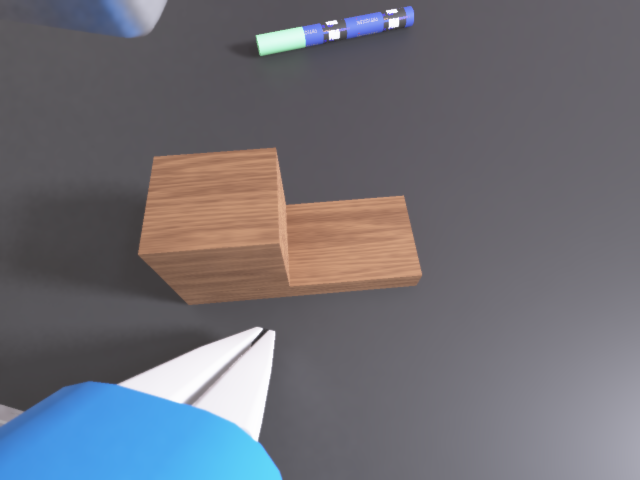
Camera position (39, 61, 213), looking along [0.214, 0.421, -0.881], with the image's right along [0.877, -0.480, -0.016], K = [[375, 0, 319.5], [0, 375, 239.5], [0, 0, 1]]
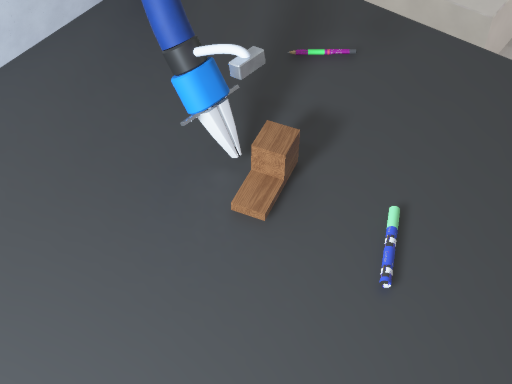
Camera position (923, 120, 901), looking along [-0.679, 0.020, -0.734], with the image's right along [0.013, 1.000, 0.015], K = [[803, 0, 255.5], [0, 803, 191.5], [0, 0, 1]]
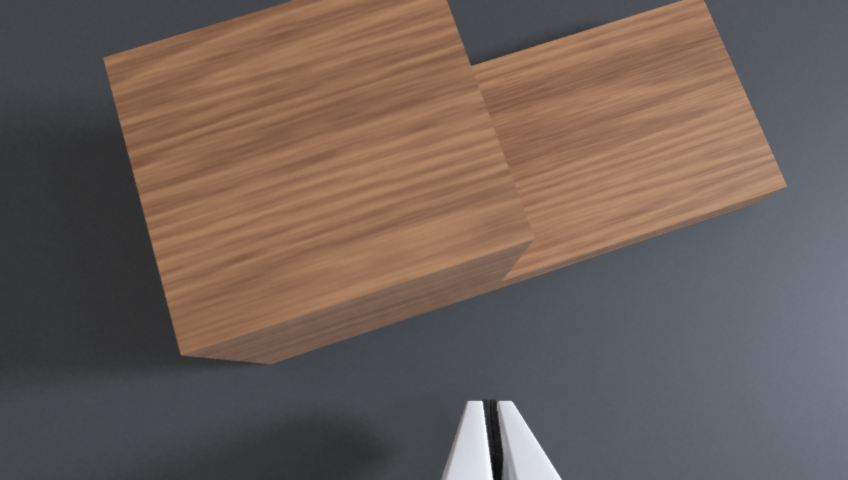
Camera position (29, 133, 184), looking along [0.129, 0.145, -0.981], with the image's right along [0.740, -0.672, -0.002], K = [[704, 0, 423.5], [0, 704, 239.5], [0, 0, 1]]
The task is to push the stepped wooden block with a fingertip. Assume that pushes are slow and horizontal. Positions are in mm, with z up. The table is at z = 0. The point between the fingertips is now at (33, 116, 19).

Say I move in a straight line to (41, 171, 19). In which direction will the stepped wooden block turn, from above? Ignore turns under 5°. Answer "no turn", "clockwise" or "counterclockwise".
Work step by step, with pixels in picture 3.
The push goes from (487, 422) to (357, 223).
In picture 3, it goes mostly up.
The center of mass is at (403, 182). Projected to the push's height, it's at (404, 193).
The push's line passes left of the center of mass.
Pushing up, left of the center of mass, turns it clockwise.
Answer: clockwise

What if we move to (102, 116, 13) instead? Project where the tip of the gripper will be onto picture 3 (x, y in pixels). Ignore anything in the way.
(688, 227)
